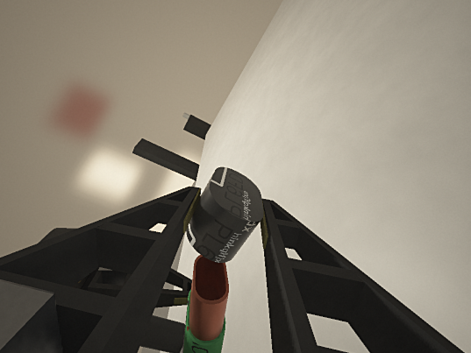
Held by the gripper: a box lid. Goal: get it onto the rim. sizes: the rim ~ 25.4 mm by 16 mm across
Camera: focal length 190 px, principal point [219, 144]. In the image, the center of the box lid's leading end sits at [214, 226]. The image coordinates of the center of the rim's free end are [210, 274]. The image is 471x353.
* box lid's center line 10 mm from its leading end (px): [225, 208]
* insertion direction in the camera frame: [-0.12, 0.96, 0.27]
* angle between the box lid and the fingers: 88°
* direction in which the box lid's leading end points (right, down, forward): [-0.45, 0.83, 0.31]
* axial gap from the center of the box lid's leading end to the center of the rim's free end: 30.5 mm
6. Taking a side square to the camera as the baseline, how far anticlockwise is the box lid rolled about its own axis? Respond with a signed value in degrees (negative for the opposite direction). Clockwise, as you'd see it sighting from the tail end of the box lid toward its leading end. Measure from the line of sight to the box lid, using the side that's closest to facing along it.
13
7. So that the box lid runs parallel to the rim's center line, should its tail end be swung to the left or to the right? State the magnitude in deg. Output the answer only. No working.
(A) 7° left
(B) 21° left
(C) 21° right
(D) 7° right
B
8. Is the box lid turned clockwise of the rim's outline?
Yes.
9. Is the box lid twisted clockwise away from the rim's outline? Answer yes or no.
Yes
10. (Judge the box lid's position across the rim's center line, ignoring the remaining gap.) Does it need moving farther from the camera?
Yes.
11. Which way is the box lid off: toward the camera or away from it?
Toward the camera, 4.8 mm.
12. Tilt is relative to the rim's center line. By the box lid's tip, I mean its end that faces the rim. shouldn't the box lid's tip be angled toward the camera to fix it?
yes
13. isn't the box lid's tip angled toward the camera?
no
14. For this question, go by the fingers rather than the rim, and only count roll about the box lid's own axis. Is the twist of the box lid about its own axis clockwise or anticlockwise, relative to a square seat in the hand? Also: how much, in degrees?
0°
